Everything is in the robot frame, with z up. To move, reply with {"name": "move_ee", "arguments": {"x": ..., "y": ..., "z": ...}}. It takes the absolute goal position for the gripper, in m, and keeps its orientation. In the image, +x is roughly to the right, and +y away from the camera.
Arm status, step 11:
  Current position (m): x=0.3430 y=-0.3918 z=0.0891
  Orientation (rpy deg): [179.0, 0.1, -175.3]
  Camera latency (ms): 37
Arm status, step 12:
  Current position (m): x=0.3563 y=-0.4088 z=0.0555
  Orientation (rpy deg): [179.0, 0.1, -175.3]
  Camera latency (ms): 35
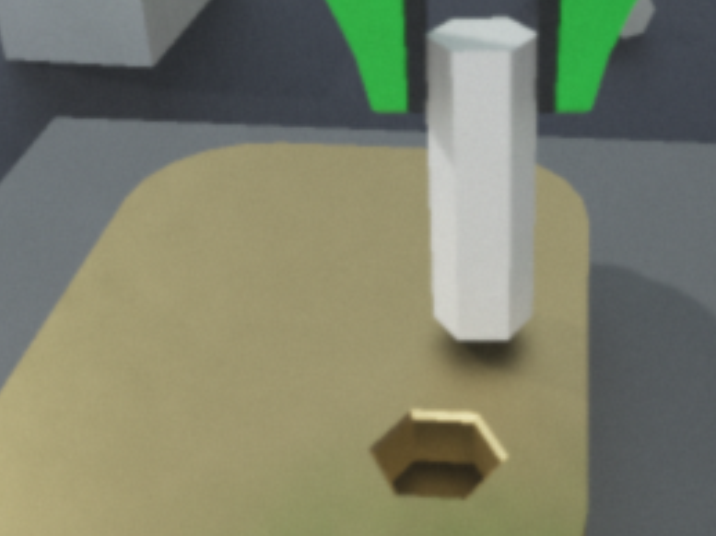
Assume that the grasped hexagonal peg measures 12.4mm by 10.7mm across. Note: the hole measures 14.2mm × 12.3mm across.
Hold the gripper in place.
{"name": "move_ee", "arguments": {"x": 0.3563, "y": -0.4088, "z": 0.0555}}
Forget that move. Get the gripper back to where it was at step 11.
{"name": "move_ee", "arguments": {"x": 0.3430, "y": -0.3918, "z": 0.0891}}
